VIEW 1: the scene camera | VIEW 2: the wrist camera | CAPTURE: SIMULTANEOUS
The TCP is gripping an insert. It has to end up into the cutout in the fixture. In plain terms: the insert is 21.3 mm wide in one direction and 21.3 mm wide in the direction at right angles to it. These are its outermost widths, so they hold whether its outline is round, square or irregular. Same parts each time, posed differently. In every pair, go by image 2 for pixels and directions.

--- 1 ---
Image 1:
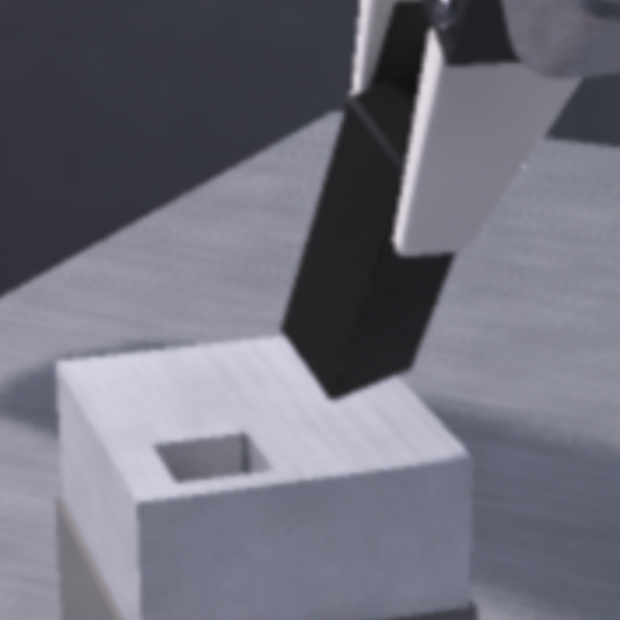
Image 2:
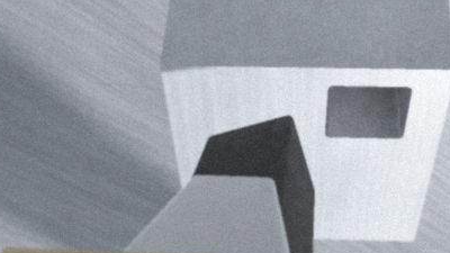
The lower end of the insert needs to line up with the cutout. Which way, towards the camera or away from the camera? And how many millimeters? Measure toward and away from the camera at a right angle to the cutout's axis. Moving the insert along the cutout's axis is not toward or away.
11 mm away

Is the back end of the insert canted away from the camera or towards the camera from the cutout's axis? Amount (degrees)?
34° towards

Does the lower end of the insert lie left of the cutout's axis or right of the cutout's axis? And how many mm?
26 mm left

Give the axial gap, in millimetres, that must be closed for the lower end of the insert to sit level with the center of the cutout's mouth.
26 mm

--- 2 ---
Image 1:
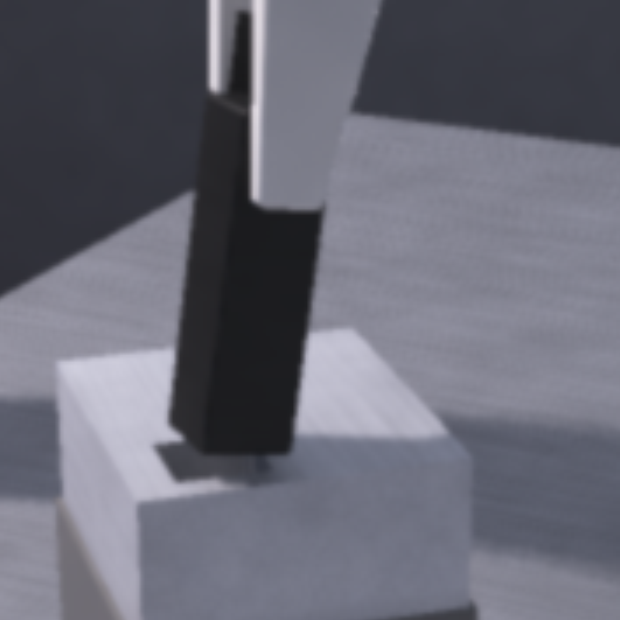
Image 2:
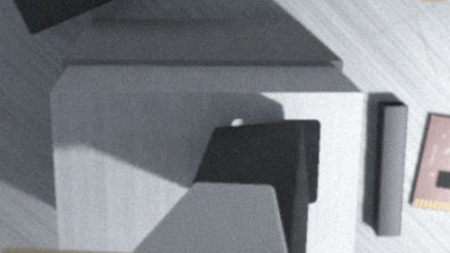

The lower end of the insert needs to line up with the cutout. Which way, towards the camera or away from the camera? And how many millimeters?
2 mm away

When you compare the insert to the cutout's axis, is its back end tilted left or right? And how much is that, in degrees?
10° left

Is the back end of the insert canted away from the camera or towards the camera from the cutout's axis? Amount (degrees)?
0°

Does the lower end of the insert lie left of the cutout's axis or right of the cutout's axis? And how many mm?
3 mm left

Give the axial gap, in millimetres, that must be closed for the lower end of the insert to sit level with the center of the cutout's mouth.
4 mm

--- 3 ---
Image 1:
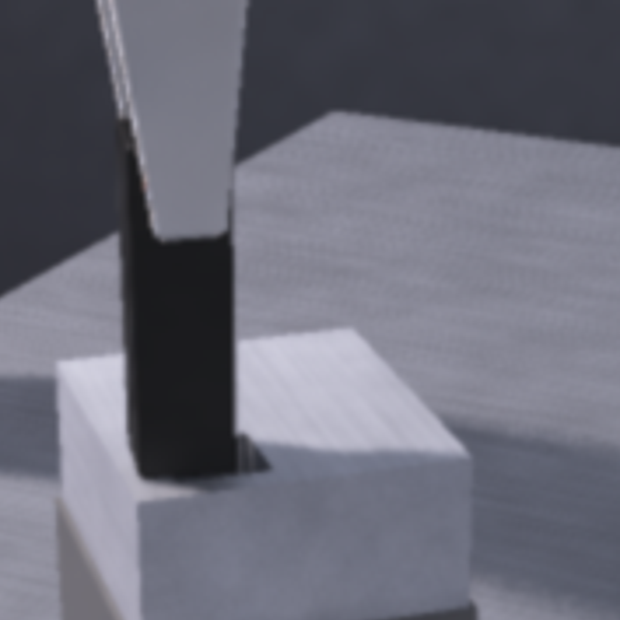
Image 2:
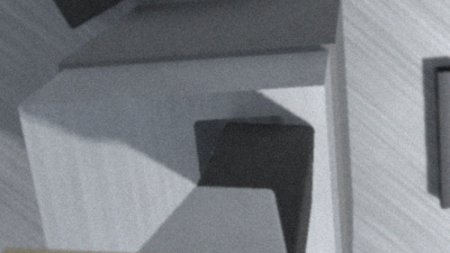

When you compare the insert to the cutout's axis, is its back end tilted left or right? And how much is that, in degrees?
0°

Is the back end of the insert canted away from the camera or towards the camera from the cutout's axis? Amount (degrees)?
0°

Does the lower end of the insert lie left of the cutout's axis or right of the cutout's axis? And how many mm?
6 mm right

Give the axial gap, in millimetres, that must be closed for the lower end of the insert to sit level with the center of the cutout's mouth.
0 mm

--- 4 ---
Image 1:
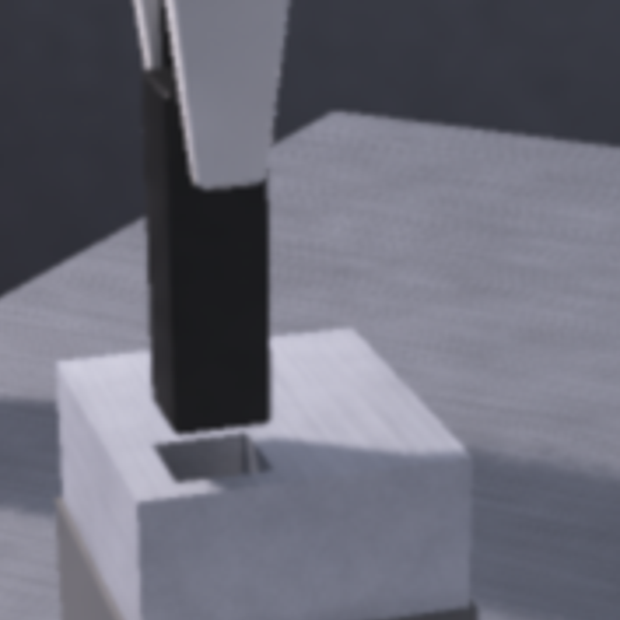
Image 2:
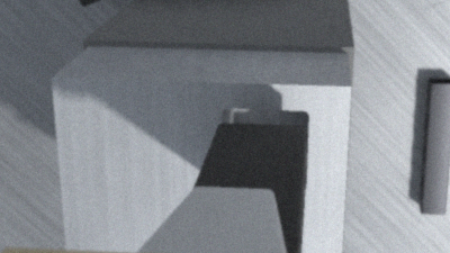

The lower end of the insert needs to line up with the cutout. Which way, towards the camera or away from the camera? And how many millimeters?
0 mm

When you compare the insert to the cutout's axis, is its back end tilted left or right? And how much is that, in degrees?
0°

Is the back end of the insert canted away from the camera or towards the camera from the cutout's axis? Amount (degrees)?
0°

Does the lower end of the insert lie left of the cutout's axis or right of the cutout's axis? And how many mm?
0 mm

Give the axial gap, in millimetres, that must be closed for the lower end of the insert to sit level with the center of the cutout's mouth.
10 mm

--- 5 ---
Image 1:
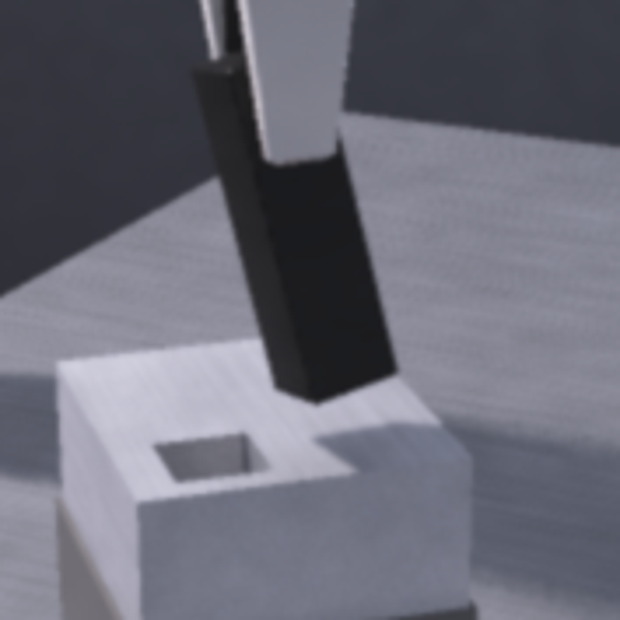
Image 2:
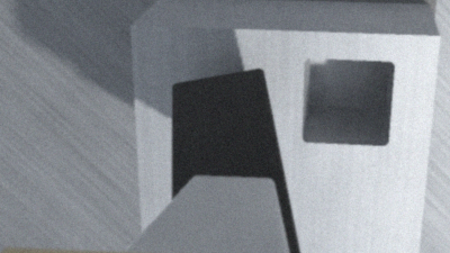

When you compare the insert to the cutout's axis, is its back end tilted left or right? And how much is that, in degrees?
13° right

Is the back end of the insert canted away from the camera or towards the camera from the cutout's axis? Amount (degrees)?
7° away

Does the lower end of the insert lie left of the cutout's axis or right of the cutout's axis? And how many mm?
27 mm left

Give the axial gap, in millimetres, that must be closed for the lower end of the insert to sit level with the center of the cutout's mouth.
14 mm

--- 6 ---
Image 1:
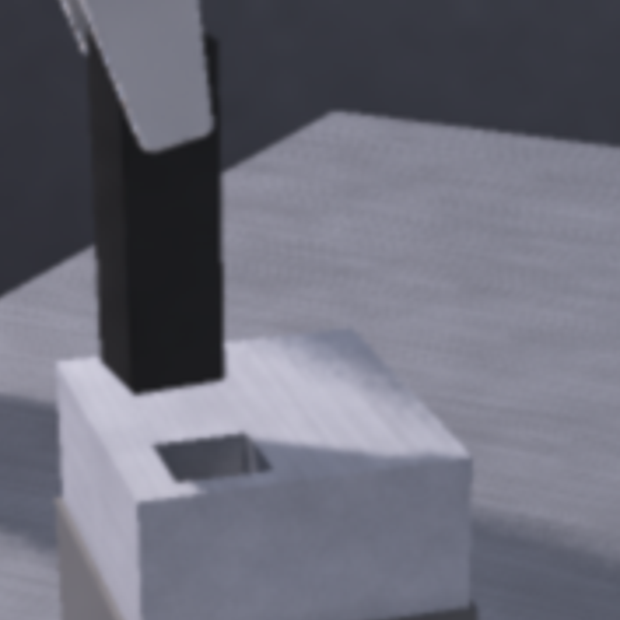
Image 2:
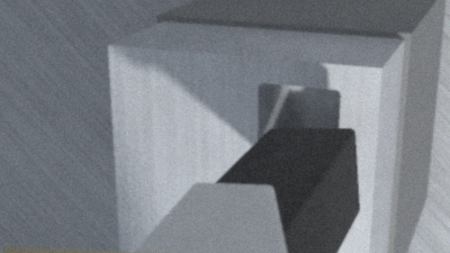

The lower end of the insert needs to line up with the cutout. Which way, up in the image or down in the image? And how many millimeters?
4 mm up

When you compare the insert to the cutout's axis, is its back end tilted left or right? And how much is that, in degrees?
0°

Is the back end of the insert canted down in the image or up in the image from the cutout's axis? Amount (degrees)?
0°

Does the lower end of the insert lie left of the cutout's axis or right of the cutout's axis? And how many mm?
9 mm right

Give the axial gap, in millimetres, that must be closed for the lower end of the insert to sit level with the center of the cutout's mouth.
19 mm
